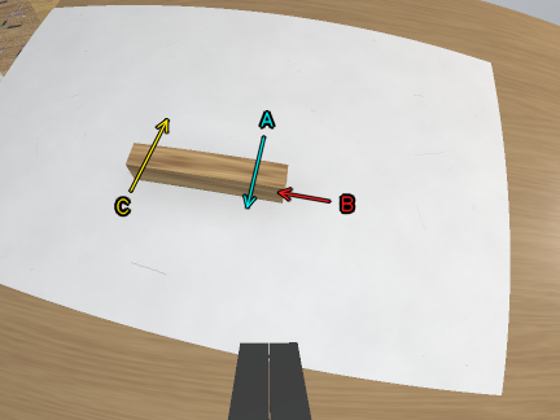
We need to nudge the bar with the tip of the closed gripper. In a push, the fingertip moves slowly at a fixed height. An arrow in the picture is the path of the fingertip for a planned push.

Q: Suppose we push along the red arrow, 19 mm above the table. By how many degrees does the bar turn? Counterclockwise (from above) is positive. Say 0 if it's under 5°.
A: 0
